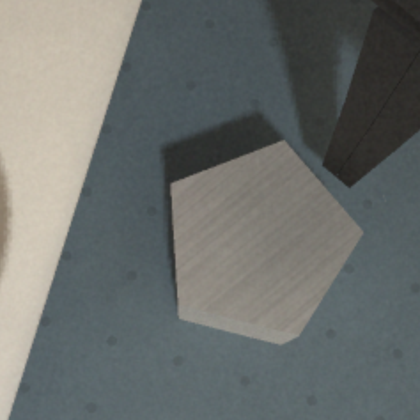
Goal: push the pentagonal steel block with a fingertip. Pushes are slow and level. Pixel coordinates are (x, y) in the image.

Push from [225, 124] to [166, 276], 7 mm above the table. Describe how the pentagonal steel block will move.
It slides, and turns counterclockwise by about 40° (seen from above).
